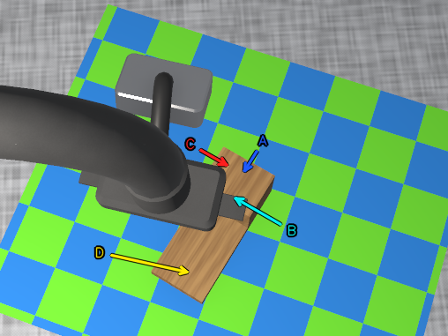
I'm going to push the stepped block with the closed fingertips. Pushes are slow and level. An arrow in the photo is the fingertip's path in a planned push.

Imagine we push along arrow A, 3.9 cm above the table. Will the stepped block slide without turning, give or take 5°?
Yes.
